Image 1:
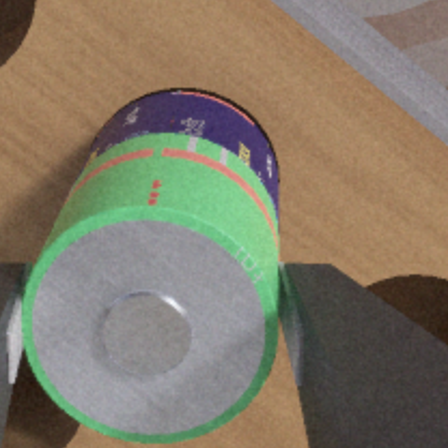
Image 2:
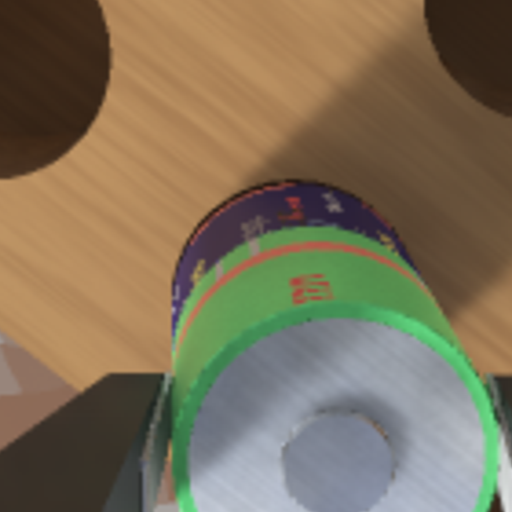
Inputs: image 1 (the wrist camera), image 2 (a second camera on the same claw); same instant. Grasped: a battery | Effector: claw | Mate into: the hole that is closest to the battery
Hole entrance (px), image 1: [181, 182]
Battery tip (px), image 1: [180, 184]
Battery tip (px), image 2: [294, 303]
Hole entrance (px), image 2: [293, 301]
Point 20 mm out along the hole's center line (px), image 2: [289, 351]
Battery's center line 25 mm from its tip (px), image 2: [312, 371]
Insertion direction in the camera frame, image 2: [0.07, -0.26, 0.96]
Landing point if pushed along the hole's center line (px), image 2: [294, 301]
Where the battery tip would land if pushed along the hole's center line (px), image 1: [180, 182]
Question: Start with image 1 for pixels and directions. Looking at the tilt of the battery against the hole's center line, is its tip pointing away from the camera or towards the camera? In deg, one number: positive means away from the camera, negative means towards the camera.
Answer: 1
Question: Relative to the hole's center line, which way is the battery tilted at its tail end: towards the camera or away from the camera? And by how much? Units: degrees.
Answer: 1 degree towards
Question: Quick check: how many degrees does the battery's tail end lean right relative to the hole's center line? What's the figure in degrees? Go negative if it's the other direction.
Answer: -5
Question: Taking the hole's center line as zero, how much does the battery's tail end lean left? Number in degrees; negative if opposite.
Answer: 5
